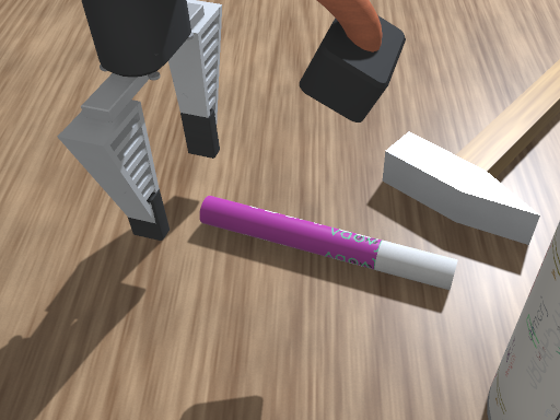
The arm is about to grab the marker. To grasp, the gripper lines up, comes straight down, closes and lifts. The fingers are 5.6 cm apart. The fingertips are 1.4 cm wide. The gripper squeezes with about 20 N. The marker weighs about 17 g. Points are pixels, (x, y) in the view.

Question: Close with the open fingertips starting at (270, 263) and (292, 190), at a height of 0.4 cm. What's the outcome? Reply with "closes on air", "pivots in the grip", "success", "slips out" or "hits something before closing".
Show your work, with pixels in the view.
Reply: Way in: clear.
The fingers overlap it by 1.2 cm from their tips.
Width at the pads: 1.9 cm
Once gripped, the pads press on it head-on.
Weight: about 17 g
Center of mass: (325, 241), 2.6 cm horizontally from the middle of where it's gripped
The pads can hold that.
Answer: success
